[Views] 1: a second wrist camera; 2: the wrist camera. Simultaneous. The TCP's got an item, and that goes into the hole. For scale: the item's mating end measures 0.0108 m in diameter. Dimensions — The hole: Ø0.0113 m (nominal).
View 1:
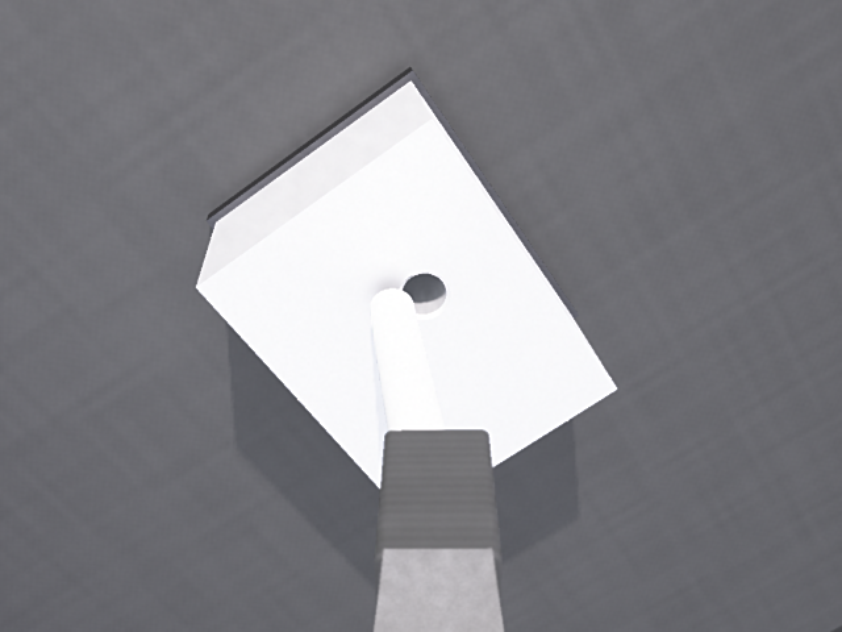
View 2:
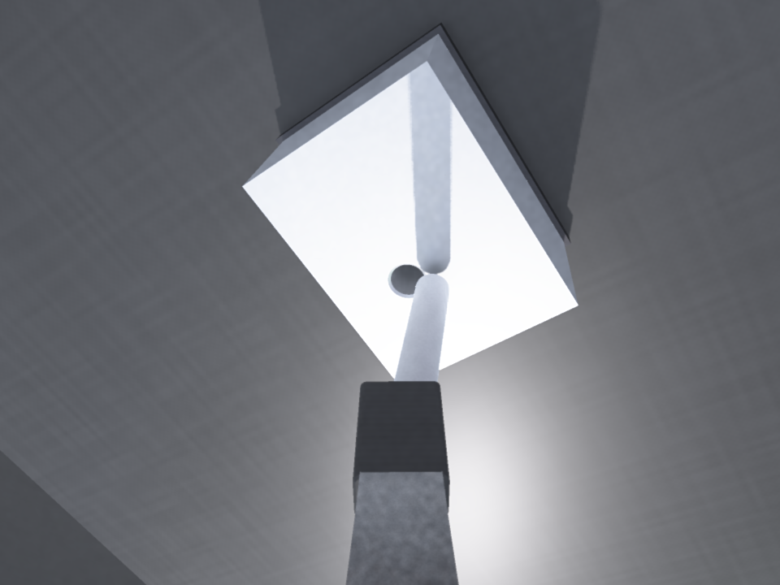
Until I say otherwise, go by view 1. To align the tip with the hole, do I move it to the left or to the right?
right
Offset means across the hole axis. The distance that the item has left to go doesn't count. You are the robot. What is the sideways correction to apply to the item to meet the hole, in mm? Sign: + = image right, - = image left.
+9 mm
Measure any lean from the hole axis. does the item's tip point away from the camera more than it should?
no
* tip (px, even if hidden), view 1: (391, 307)
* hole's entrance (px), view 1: (424, 295)
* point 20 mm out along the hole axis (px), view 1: (434, 331)
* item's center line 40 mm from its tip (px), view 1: (409, 397)
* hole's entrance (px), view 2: (407, 281)
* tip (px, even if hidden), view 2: (432, 287)
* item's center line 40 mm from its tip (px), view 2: (420, 356)
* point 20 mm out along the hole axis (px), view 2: (400, 313)
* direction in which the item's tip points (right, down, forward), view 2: [0.14, -0.46, 0.87]
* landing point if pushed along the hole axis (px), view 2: (433, 280)
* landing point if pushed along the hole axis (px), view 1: (389, 299)
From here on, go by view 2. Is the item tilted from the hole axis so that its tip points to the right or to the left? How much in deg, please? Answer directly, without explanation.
right, 1°
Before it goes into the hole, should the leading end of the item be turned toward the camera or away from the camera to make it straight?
toward
